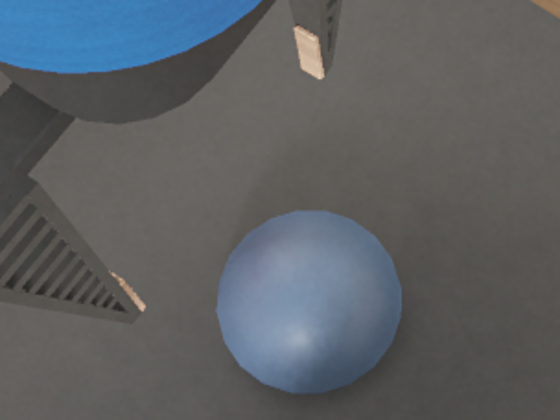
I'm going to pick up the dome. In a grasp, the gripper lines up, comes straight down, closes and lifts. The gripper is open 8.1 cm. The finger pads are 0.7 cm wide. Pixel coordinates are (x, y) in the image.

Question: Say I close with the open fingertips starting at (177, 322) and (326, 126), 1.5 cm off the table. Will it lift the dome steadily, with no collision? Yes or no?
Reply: No
